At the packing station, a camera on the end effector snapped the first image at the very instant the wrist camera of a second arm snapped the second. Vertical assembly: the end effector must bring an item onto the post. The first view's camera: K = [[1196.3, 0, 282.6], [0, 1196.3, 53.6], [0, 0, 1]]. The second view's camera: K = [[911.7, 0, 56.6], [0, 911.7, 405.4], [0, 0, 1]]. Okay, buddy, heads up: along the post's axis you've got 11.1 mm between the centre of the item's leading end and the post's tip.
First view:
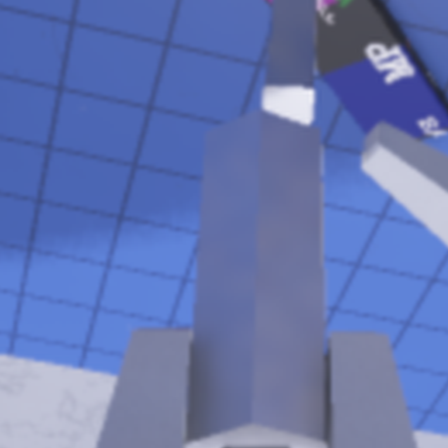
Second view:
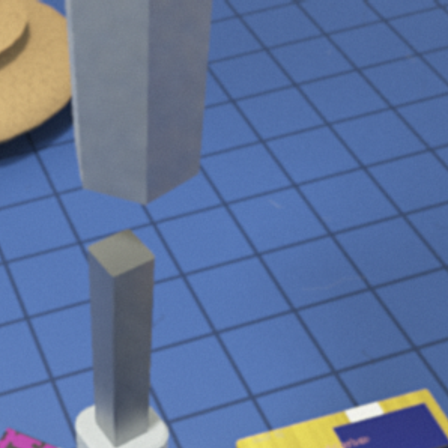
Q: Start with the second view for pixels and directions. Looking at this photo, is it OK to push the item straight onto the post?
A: No. Swing the item's tail end 3° away from the camera, pivoting on its leading end. Turn it 6° clockwise, as seen from its tail end. Shift the item 1.7 mm left and 3.9 mm toward the camera. Then slide it straight on.
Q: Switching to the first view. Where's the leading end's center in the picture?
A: [265, 149]
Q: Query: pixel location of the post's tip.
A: [287, 105]
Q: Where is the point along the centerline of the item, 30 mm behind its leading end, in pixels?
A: [260, 375]
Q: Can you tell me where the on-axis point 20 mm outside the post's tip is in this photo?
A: [279, 228]
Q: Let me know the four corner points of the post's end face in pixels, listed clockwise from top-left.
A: [263, 86], [313, 89], [310, 123], [262, 120]
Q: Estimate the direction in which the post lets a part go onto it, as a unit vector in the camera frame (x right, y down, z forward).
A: [0.05, -0.68, 0.73]
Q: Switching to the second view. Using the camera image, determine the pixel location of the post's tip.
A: [121, 252]
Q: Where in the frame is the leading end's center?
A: [135, 160]
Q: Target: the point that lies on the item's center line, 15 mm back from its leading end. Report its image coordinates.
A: [135, 48]
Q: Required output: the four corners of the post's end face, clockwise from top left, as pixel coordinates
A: [86, 247], [129, 228], [156, 257], [112, 277]
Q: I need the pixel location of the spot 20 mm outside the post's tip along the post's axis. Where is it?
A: [120, 116]
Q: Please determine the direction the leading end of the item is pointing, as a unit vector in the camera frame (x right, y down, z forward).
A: [0.07, 0.55, 0.83]
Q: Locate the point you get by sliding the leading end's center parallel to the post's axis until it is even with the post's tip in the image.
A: [134, 230]
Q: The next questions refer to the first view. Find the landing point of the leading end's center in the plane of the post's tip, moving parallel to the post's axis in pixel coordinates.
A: [270, 84]
